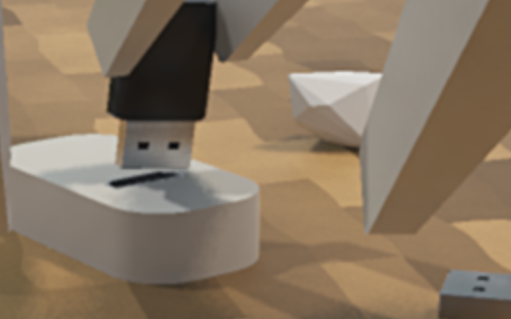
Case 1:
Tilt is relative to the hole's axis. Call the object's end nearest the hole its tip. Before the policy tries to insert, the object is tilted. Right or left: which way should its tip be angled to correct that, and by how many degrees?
Right, 7 degrees
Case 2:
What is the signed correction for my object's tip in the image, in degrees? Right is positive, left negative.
7°
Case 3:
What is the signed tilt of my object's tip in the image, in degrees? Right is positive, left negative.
-7°
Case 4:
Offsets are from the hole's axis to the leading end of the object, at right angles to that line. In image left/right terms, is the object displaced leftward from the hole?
No
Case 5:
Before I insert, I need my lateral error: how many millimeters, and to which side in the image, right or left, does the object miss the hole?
2 mm, right
